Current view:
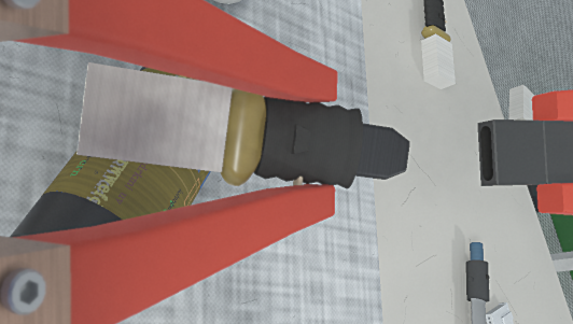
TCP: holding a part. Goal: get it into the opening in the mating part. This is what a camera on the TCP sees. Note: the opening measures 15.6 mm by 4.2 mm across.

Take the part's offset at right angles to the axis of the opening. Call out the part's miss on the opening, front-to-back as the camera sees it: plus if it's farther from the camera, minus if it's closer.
+6.1 mm
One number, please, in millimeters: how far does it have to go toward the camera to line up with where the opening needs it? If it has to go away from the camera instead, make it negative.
+6.1 mm
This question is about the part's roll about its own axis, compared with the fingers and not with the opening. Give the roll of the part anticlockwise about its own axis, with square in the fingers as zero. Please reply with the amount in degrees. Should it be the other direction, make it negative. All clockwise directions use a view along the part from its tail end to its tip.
0
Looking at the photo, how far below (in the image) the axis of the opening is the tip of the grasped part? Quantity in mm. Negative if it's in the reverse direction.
0.8
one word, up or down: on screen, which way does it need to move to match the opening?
up
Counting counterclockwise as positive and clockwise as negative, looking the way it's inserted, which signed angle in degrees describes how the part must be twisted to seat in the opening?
7°
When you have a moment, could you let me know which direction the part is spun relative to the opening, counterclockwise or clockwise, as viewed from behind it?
Clockwise
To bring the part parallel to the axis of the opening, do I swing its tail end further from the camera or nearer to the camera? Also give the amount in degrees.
Nearer, 5°
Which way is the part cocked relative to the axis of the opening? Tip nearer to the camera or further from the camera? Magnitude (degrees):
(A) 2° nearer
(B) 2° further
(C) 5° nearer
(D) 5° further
C
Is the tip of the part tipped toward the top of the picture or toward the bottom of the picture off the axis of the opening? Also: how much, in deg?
Down, 8°
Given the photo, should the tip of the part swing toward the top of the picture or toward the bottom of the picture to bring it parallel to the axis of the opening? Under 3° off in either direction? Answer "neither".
Up
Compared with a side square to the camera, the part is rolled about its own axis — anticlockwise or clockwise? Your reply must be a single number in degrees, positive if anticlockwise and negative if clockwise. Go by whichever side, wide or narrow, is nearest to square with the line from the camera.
3
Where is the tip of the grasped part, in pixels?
(406, 156)
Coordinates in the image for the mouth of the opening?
(486, 153)
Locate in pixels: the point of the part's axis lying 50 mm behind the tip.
(234, 131)
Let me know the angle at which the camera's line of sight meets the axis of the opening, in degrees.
48°
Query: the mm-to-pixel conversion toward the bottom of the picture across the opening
3.5
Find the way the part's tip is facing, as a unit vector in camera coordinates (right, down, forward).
[0.95, 0.11, 0.28]
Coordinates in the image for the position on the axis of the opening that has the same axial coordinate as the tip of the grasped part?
(420, 153)
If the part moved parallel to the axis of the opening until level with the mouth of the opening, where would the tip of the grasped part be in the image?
(471, 156)
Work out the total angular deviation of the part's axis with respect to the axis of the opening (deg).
9°
